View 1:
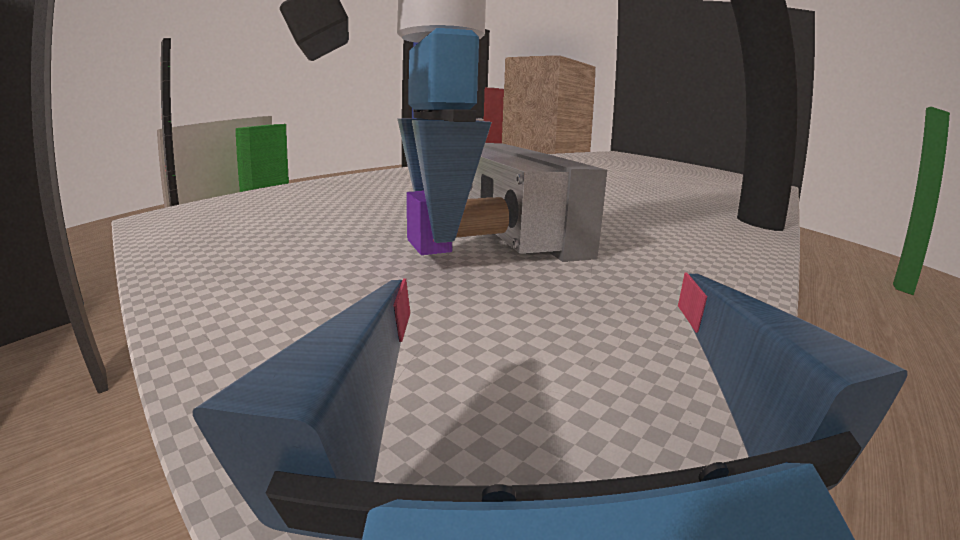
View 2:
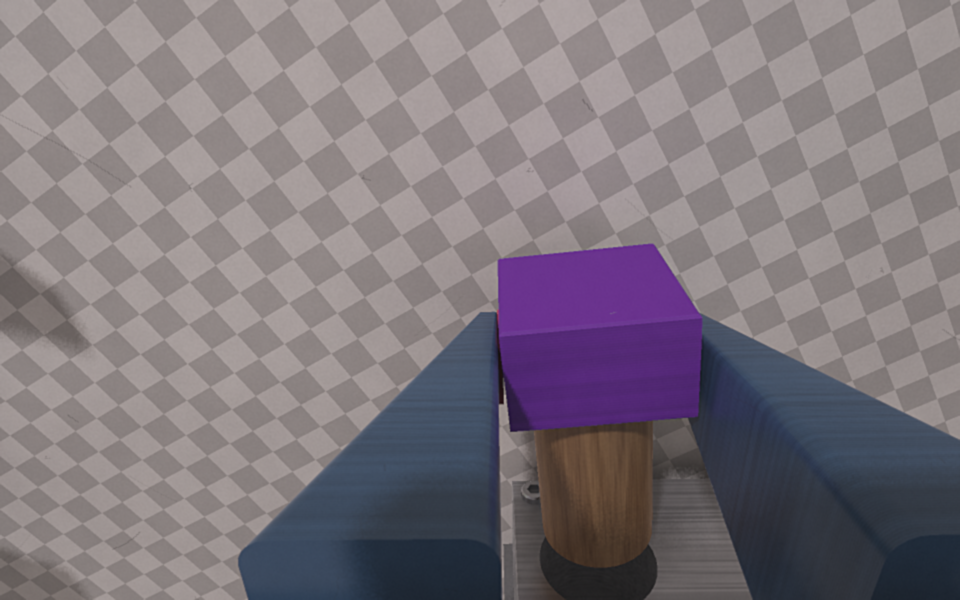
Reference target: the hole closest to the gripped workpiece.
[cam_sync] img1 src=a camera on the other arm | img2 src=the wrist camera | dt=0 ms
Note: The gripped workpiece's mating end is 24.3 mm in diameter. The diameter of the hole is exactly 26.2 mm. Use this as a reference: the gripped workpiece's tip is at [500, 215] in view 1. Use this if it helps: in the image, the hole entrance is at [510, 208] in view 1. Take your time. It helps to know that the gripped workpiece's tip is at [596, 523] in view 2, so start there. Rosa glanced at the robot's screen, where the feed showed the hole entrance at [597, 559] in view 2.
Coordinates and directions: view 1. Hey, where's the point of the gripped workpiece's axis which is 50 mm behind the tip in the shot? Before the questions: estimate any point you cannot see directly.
[428, 221]

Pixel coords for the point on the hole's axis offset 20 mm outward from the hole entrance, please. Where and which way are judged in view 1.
[482, 209]

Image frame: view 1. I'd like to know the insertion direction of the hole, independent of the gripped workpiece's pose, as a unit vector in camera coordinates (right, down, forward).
[0.95, -0.08, 0.31]

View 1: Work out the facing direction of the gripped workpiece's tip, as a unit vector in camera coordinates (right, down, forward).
[0.92, -0.12, 0.38]

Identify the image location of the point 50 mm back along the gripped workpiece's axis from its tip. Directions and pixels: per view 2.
[588, 331]

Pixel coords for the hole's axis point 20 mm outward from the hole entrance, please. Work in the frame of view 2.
[602, 492]

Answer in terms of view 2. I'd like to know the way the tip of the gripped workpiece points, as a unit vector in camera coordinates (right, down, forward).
[0.12, 0.89, 0.44]

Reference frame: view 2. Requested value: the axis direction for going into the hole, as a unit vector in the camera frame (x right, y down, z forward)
[0.03, 0.89, 0.45]

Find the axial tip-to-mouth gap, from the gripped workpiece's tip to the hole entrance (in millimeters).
6.8 mm

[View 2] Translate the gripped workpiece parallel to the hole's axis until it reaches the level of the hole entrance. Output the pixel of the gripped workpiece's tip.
[595, 544]

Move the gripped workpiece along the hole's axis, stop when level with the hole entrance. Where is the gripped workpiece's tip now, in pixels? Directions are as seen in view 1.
[510, 214]

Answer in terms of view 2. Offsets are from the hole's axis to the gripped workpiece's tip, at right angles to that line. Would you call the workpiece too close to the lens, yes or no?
No

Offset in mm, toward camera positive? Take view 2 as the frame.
-4.1 mm

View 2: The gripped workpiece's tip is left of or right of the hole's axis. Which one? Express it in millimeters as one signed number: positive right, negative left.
-0.8

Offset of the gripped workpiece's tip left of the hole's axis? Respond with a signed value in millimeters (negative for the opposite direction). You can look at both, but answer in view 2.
0.8

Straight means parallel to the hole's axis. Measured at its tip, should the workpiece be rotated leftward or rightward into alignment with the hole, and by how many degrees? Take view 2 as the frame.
Leftward, 5°

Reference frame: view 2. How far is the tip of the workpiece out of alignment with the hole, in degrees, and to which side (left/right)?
5 degrees, right

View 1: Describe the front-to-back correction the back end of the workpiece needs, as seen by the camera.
Leaning away from the camera

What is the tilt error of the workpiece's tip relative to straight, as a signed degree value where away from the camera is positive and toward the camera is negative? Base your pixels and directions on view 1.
+5°
